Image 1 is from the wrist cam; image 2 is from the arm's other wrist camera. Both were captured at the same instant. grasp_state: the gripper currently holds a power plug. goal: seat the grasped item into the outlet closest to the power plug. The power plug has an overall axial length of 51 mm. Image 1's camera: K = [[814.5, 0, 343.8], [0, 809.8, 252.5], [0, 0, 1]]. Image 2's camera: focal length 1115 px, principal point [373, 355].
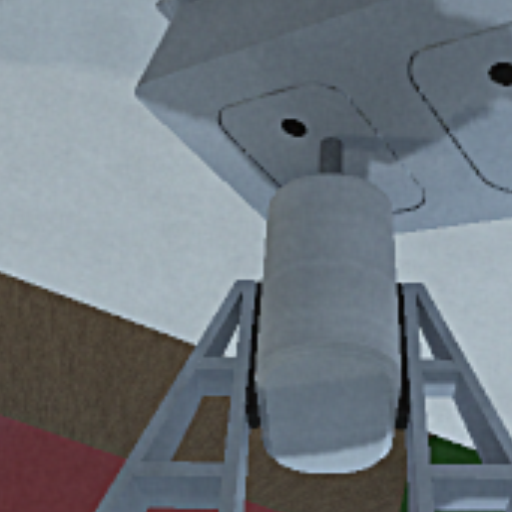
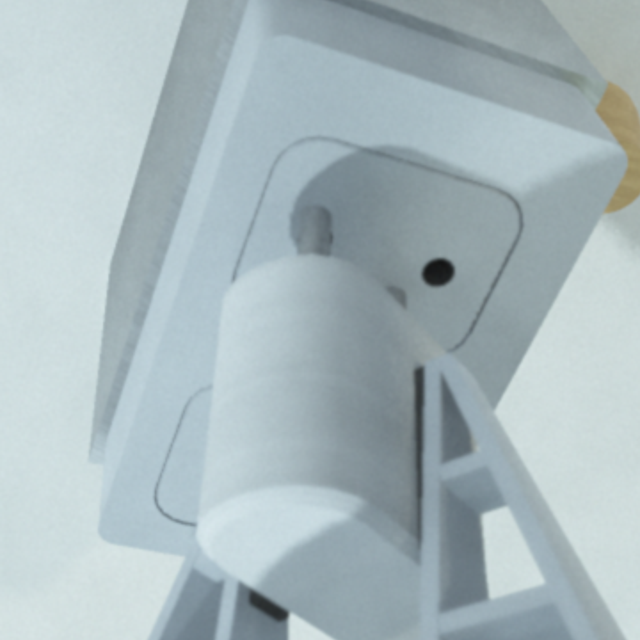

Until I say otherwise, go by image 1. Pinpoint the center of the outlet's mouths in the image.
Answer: [323, 160]
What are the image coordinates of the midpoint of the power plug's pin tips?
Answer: [330, 180]
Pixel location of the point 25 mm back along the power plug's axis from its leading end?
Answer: [329, 284]
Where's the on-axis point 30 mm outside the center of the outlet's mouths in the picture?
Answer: [275, 295]
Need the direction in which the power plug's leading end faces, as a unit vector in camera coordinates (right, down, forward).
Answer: [0.00, -0.78, 0.63]
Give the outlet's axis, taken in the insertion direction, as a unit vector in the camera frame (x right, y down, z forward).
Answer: [0.26, -0.83, 0.49]
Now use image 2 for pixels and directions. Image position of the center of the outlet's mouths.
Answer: [377, 255]
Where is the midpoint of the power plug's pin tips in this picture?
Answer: [355, 255]
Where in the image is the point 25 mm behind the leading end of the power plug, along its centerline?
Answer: [353, 399]
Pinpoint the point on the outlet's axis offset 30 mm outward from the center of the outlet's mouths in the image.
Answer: [412, 381]
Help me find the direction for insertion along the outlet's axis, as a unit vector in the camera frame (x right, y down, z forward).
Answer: [-0.13, -0.58, 0.81]
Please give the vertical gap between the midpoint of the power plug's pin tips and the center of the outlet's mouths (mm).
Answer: 2.0
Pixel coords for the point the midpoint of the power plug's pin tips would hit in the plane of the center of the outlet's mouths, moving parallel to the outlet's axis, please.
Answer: [353, 248]
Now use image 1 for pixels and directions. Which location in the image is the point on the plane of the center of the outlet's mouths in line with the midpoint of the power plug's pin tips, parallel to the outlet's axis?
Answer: [333, 172]
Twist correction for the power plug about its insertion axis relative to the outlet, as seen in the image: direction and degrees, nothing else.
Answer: counterclockwise 34°
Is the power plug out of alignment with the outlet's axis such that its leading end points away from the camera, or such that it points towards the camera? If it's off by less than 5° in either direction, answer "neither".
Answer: away
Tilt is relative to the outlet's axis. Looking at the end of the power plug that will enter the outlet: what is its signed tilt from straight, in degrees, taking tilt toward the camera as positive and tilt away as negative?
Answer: -12°
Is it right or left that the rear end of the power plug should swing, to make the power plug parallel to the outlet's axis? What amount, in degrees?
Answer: 13° left
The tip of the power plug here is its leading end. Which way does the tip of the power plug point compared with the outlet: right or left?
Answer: Left
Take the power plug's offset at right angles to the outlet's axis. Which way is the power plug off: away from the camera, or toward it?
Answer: away
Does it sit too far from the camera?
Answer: Yes.
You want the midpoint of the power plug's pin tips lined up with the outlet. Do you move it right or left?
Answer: left
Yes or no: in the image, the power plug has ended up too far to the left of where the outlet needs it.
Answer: No
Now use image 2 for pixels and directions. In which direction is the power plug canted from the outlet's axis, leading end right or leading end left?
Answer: right
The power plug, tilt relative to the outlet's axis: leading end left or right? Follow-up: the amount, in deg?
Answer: 10° right
